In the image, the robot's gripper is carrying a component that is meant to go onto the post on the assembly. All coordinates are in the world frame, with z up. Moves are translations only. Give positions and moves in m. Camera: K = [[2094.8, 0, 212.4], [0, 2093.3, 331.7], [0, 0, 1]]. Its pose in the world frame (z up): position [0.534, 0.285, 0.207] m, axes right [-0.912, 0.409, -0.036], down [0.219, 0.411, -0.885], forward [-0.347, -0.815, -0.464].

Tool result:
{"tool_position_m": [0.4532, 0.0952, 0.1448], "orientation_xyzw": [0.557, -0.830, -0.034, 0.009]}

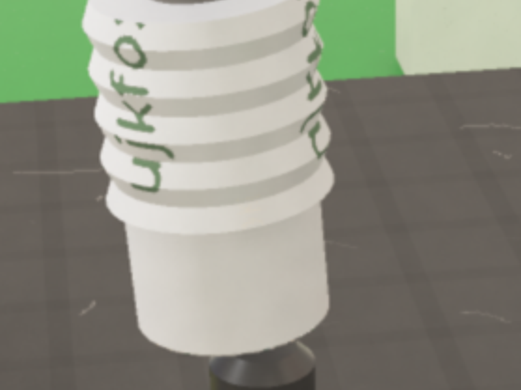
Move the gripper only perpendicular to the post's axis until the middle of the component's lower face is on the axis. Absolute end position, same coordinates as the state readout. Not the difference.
[0.4505, 0.0964, 0.1448]
